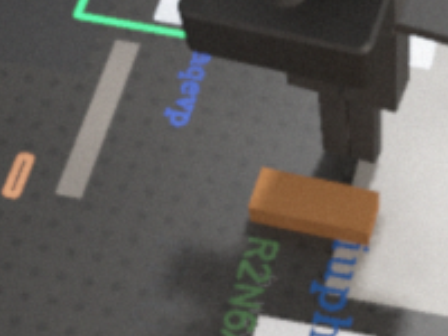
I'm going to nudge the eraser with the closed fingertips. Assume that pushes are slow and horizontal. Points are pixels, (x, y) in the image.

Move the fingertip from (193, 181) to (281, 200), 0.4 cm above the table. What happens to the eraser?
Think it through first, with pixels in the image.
In the image, it goes mostly right.
The center of mass is at (315, 206).
The push's line passes through the center of mass.
Pushing right, through the center of mass, slides it with almost no turn.
Answer: It slides along with almost no turn.
